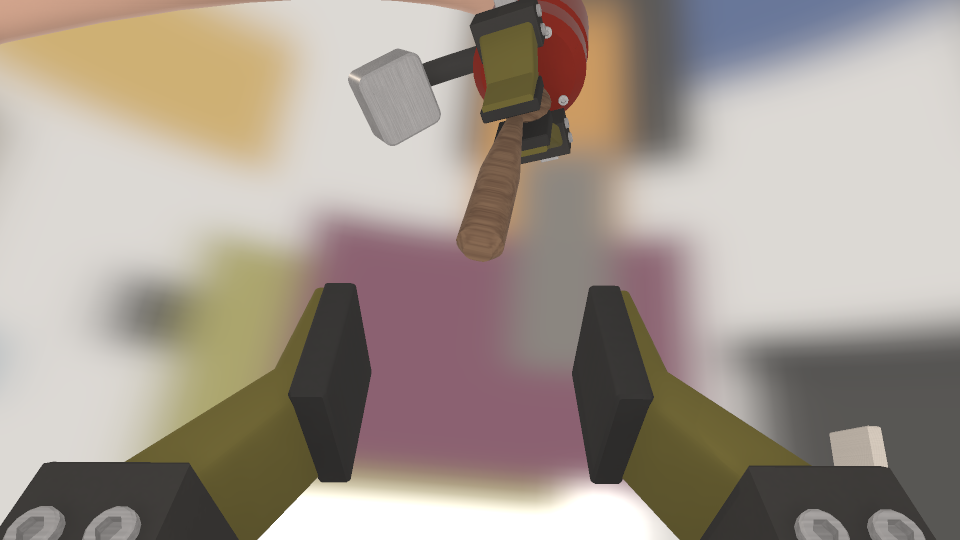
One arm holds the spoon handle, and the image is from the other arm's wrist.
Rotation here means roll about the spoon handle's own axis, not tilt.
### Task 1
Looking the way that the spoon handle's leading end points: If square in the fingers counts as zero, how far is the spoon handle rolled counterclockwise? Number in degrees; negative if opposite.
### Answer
+26
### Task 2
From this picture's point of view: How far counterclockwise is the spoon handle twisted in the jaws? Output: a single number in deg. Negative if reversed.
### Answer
-26
